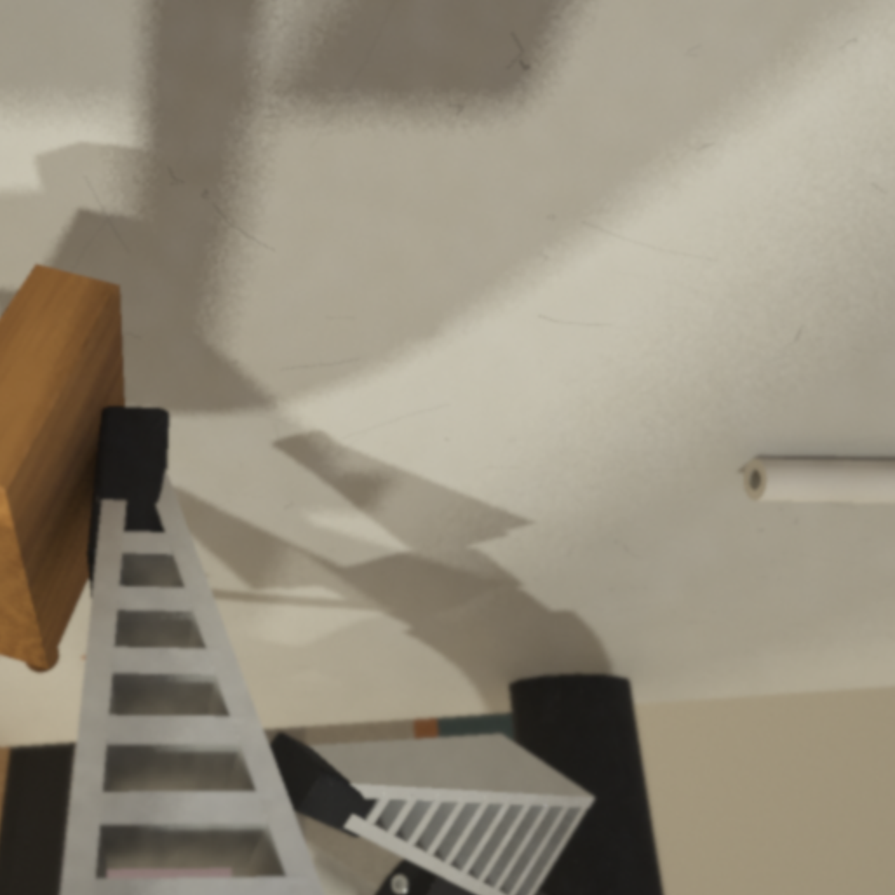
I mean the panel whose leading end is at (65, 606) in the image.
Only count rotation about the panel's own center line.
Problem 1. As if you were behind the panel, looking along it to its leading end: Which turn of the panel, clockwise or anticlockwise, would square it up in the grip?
anticlockwise
